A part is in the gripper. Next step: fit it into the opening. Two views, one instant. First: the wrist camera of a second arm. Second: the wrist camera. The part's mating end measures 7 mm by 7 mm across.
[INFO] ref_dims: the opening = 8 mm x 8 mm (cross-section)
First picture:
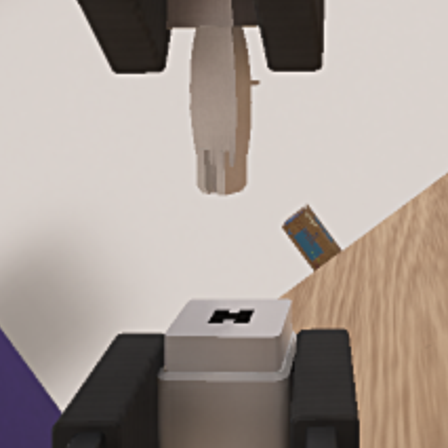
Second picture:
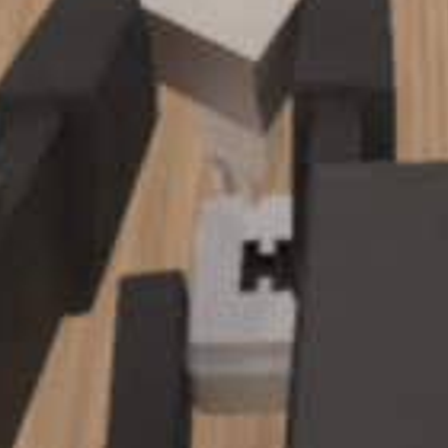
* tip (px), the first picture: [222, 192]
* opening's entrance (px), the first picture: [231, 316]
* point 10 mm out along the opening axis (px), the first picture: [230, 265]
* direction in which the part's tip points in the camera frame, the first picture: [0.02, 1.00, 0.02]
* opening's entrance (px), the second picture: [265, 265]
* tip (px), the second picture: [247, 183]
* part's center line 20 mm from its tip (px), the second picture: [238, 108]
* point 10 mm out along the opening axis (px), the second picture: [262, 234]
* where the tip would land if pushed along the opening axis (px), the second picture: [256, 262]
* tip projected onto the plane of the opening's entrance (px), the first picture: [224, 315]

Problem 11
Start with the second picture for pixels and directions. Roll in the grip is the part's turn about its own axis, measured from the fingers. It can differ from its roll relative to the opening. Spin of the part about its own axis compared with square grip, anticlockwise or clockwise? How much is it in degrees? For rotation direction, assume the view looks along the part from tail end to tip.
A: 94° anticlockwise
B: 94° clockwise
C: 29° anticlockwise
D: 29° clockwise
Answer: D

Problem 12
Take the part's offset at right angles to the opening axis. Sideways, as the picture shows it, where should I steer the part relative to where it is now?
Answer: Further right

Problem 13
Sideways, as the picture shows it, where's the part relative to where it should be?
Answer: Too far left

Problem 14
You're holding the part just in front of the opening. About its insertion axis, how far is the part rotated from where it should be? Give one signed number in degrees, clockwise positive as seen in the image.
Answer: +29°

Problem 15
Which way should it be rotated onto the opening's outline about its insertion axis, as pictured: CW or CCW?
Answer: CCW

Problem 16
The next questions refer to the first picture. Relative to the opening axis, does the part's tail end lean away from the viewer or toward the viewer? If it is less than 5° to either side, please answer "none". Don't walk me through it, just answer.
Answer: none
